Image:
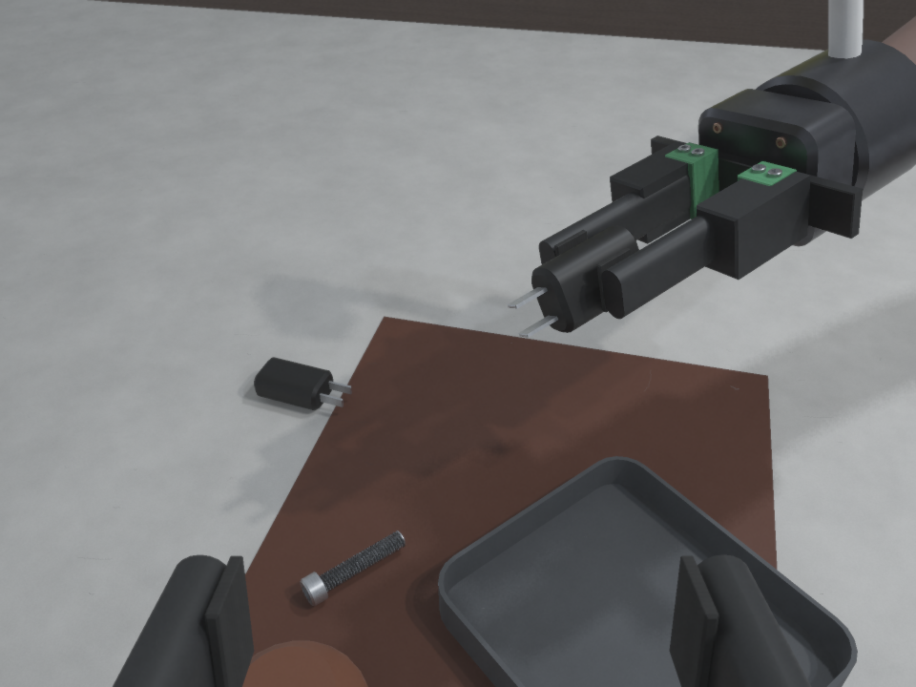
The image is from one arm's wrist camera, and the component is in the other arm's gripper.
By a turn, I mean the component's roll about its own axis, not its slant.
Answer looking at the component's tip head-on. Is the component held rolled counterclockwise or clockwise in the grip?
Counterclockwise
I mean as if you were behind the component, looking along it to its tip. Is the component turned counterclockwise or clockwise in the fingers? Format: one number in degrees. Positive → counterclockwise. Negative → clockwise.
-20
